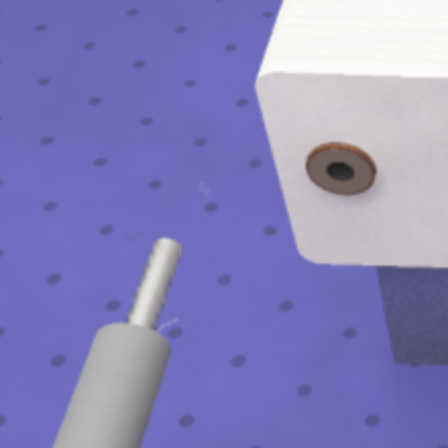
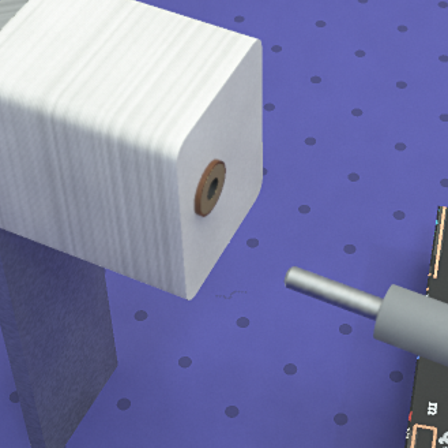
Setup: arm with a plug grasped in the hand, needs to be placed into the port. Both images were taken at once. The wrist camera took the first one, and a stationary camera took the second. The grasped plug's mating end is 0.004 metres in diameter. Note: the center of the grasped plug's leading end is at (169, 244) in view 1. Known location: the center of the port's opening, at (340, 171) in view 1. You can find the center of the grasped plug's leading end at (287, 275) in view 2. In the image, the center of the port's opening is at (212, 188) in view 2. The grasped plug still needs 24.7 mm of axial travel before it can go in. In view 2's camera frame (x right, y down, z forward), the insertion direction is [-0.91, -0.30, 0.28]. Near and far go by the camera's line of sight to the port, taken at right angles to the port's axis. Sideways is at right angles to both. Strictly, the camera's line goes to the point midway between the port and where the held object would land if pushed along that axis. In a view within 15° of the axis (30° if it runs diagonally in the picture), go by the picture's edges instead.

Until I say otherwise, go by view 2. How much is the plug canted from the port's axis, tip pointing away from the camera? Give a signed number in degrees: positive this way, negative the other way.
0
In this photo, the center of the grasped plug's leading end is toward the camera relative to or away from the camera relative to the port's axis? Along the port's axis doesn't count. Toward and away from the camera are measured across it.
Toward
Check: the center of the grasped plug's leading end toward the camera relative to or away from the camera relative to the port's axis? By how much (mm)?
Toward, 18.6 mm
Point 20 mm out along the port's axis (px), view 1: (318, 262)
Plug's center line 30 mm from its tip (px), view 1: (107, 420)
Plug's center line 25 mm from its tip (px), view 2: (422, 325)
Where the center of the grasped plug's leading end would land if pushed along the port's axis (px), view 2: (161, 229)
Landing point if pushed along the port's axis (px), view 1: (210, 129)
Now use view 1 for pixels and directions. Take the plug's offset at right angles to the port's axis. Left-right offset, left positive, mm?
21.2 mm
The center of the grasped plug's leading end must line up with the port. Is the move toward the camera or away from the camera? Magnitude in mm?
Away, 1.0 mm
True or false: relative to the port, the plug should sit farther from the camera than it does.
True
